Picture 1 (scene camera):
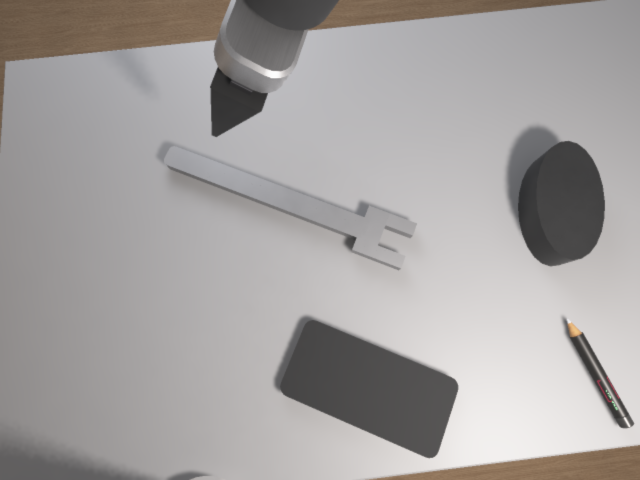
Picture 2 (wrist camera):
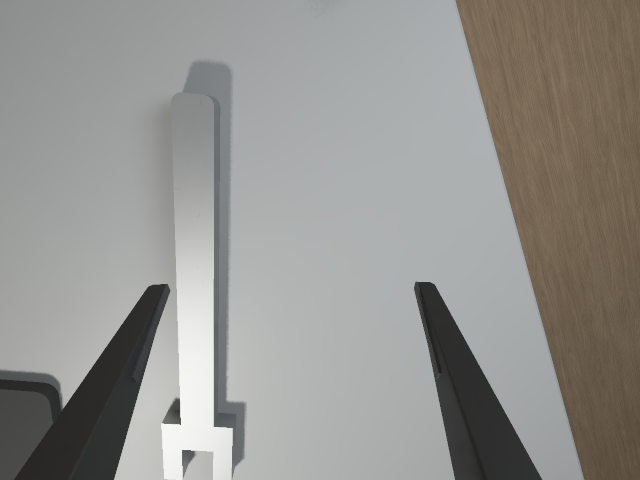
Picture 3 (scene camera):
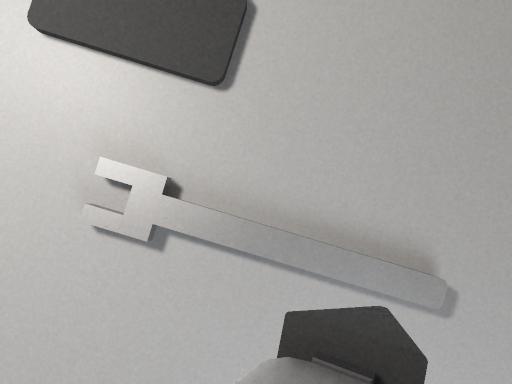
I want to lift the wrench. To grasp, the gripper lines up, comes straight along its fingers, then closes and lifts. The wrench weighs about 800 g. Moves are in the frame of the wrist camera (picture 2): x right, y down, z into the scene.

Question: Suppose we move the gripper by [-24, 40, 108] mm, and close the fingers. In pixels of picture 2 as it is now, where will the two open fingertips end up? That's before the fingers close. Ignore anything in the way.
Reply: [197, 326] and [340, 324]

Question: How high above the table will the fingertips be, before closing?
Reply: 5 mm

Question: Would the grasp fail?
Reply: Yes
